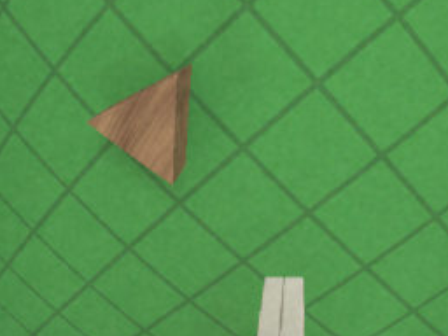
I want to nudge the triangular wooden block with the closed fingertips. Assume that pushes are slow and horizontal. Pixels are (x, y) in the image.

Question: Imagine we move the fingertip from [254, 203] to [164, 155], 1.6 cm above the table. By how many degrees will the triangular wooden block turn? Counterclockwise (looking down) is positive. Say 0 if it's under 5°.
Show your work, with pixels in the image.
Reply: In the image, it goes mostly left.
The center of mass is at [152, 120].
The push's line passes below the center of mass.
Pushing left, below the center of mass, turns it clockwise.
Answer: -19
